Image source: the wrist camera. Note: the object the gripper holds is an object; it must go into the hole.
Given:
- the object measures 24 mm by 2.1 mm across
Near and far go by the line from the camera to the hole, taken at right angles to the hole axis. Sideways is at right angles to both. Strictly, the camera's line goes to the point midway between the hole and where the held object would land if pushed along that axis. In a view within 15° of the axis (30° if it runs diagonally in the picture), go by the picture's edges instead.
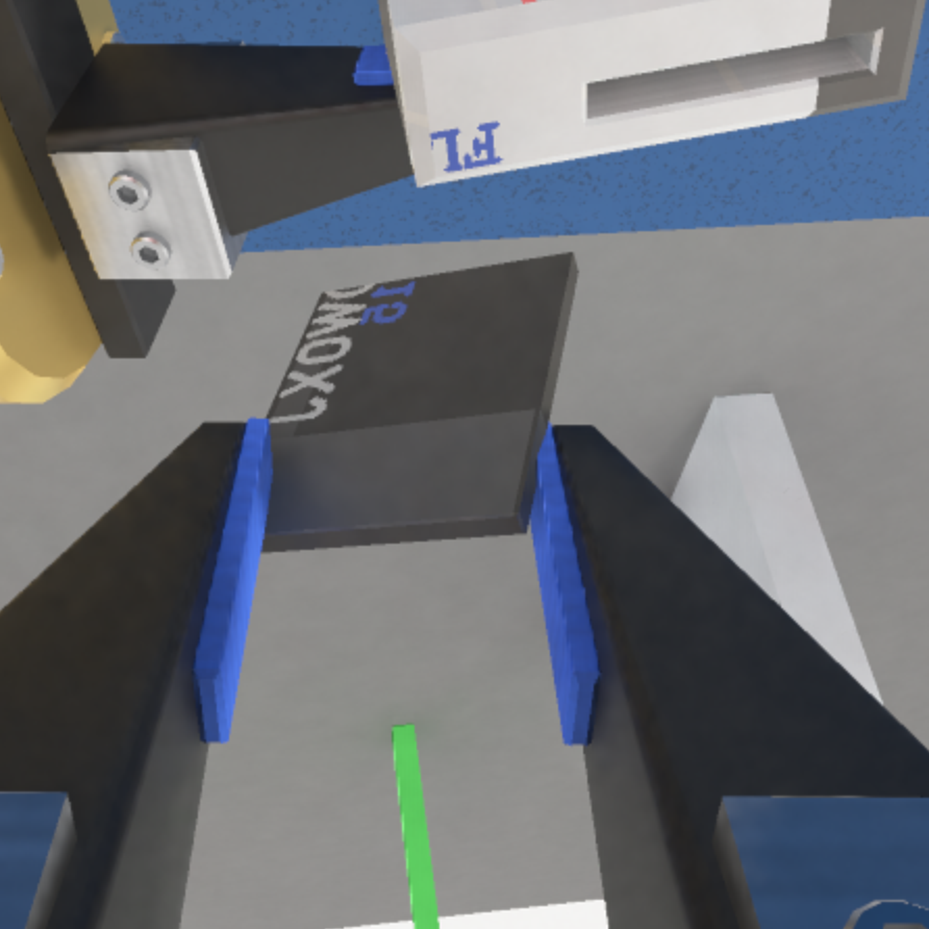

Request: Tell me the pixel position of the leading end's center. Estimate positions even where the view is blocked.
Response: (446,281)

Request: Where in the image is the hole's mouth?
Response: (730,78)

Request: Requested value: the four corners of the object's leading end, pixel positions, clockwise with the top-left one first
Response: (322,291), (573,250), (579,270), (330,309)

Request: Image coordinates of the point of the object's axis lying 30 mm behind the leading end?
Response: (368,517)

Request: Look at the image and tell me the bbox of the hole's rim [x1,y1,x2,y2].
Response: [587, 33, 877, 121]

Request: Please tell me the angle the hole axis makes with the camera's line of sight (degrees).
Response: 34.5 degrees

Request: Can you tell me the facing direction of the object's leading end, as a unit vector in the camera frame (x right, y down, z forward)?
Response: [0.21, -0.71, 0.68]

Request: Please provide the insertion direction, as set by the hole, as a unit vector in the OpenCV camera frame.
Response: [-0.12, -0.73, 0.67]

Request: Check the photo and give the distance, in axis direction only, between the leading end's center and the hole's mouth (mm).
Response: 7.3 mm

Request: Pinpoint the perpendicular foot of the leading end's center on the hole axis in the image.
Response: (757,121)

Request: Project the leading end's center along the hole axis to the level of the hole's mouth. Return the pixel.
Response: (435,234)

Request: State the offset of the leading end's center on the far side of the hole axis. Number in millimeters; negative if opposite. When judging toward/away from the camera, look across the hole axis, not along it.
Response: 1.9

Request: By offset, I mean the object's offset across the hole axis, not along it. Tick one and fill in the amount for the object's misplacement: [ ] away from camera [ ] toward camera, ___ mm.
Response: Away from camera, 1.9 mm

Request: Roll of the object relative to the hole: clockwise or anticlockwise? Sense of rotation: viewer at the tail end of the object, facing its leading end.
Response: Anticlockwise

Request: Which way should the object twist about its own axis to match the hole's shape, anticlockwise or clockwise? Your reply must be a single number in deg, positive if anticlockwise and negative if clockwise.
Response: -11.4

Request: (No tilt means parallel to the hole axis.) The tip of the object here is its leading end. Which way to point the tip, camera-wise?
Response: Toward the camera.

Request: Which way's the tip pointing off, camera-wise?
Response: Away from the camera.

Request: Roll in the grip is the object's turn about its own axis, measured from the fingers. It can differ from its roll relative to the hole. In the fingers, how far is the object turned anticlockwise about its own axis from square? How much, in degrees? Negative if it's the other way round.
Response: 19.5

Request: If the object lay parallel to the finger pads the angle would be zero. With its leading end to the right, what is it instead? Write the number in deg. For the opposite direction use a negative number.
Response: 12.1

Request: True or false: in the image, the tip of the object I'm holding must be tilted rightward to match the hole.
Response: False

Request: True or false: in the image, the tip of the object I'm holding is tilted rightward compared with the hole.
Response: True
